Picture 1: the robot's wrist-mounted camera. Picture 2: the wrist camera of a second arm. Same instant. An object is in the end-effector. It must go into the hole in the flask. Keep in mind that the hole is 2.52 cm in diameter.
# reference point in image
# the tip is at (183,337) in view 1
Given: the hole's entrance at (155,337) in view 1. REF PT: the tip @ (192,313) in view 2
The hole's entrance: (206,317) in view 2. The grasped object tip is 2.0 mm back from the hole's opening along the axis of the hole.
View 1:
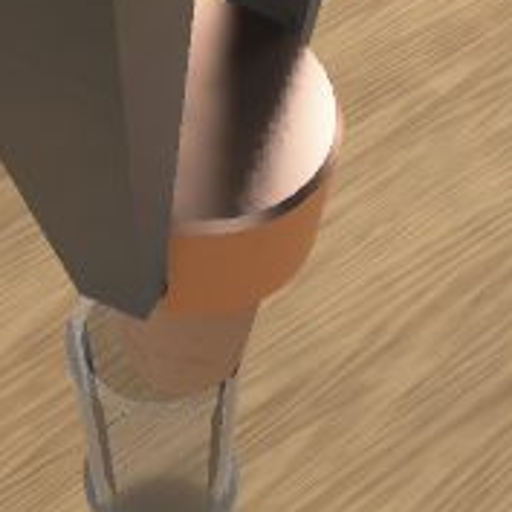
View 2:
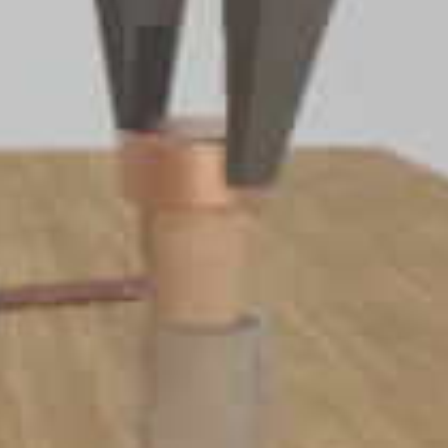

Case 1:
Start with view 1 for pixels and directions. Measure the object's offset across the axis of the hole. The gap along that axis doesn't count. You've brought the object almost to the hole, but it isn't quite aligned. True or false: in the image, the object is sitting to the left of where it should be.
False
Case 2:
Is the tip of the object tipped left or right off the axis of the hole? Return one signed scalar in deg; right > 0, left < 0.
-2
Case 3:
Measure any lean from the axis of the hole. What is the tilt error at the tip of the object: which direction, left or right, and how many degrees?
Left, 2°
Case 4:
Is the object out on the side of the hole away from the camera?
No
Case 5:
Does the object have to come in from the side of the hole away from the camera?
No
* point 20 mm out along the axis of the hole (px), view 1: (151,253)
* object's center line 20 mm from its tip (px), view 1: (188,253)
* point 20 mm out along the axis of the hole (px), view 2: (210,236)
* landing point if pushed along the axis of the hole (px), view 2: (191,321)
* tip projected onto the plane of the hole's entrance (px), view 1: (183,345)
